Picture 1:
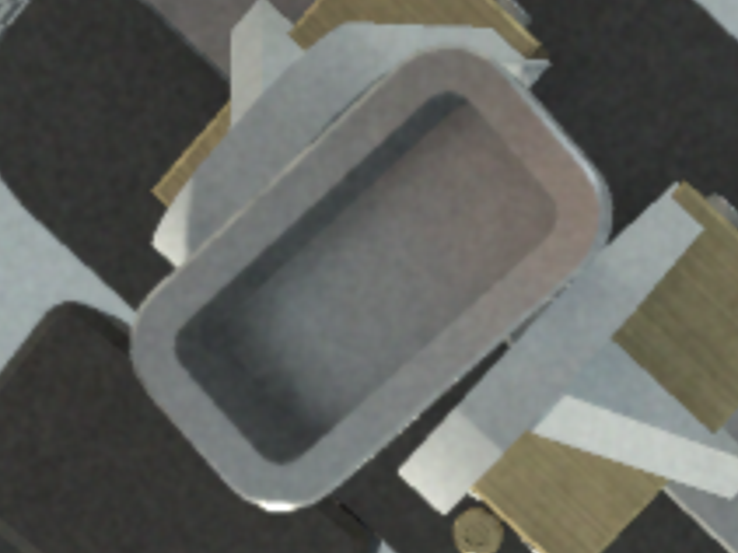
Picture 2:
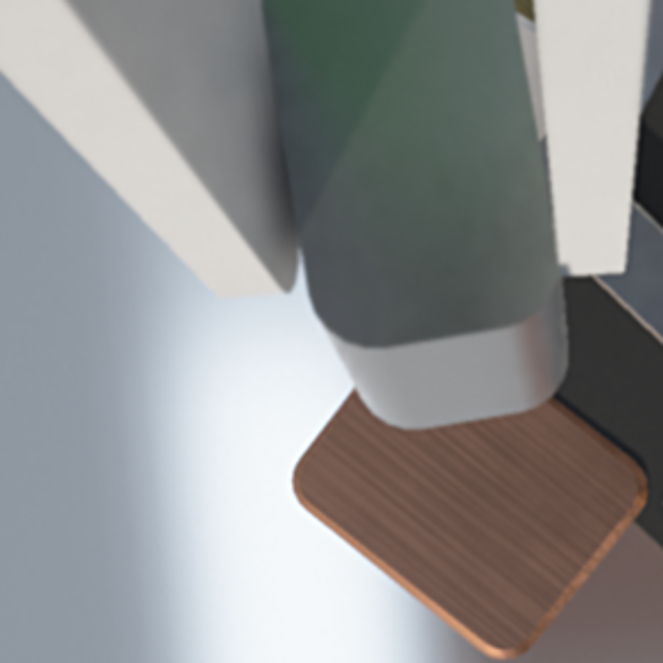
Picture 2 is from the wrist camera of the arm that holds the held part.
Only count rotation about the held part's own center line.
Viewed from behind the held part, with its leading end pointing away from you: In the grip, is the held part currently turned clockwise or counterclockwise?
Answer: counterclockwise

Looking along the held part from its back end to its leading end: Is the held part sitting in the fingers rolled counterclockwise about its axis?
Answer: yes

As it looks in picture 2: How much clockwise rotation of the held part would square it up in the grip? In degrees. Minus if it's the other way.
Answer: +6

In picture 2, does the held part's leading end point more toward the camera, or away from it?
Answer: away

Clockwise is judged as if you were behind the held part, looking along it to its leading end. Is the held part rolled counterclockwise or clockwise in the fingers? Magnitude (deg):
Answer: 6° counterclockwise
